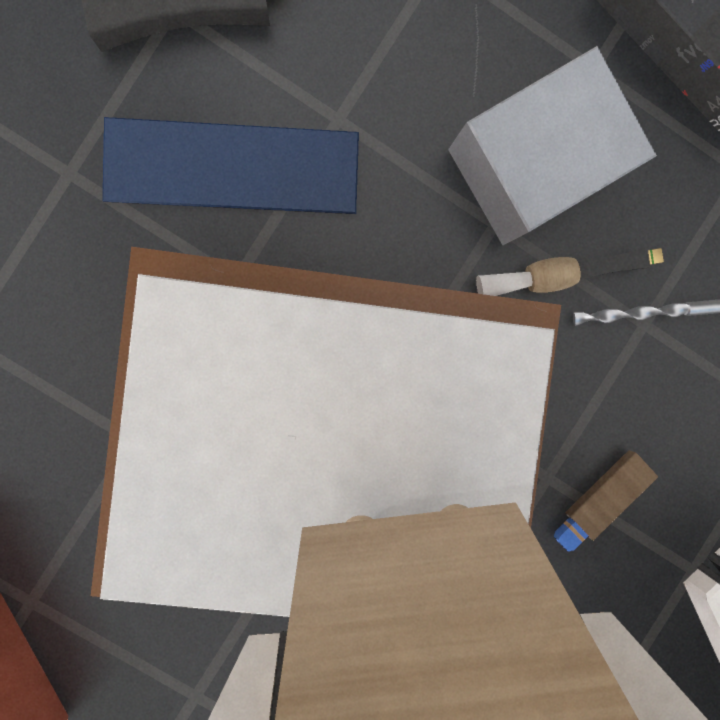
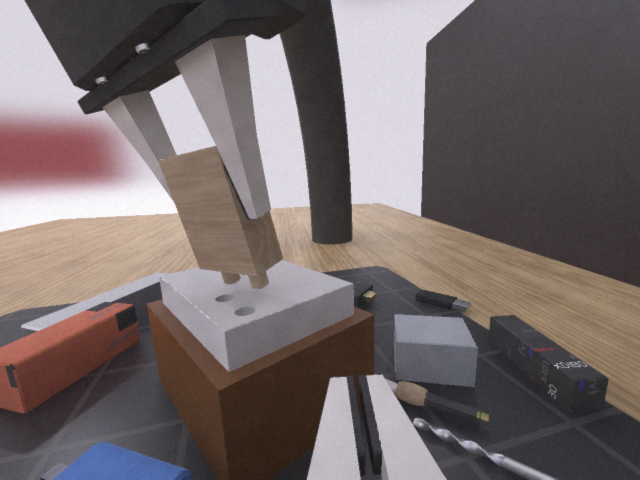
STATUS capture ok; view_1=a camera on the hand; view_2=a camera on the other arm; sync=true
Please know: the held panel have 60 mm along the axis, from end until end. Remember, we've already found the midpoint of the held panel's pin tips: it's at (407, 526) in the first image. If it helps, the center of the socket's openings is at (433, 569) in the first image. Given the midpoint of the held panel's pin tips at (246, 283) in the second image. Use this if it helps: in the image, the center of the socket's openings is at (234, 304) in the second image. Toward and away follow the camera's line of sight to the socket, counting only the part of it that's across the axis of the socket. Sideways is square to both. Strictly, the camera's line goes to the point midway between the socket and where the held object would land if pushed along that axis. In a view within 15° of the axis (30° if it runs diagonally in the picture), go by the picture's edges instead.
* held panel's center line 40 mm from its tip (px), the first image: (436, 677)
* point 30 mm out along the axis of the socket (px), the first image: (468, 640)
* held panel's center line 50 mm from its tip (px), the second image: (210, 175)
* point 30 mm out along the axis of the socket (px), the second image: (227, 234)
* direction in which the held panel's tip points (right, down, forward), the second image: [0.21, 0.92, 0.34]
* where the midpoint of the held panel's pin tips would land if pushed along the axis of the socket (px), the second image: (247, 293)
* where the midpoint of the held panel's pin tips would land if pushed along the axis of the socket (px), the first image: (404, 518)

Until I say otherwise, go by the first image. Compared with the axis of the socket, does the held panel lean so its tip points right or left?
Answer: right

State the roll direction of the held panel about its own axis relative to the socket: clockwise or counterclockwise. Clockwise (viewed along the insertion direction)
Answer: counterclockwise

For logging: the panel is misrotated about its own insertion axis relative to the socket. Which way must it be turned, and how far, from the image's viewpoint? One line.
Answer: clockwise 15 degrees

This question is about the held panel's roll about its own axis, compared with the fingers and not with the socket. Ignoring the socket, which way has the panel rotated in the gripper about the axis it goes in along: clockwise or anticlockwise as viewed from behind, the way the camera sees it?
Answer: anticlockwise

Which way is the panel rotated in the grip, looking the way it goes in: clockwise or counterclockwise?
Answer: counterclockwise

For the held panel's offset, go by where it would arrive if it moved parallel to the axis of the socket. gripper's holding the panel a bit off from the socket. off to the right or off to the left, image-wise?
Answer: to the left

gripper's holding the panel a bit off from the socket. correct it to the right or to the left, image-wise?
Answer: to the right

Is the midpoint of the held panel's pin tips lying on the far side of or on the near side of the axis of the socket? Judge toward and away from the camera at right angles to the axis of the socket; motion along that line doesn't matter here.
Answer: near side

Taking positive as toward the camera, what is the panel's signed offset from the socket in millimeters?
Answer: +12.3 mm

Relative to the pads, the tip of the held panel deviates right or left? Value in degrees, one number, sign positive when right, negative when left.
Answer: 0

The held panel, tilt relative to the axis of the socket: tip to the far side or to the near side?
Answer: near side

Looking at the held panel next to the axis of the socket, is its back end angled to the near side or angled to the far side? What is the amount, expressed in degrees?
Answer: far side, 10°

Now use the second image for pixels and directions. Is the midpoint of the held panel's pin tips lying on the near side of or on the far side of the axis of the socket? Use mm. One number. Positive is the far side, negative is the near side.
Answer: 10.8

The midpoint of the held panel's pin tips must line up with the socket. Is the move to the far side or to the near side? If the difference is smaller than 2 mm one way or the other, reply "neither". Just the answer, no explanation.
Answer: near side

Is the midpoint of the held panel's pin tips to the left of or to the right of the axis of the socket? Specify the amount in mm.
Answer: right, 5.9 mm

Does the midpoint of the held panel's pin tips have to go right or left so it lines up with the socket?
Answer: left
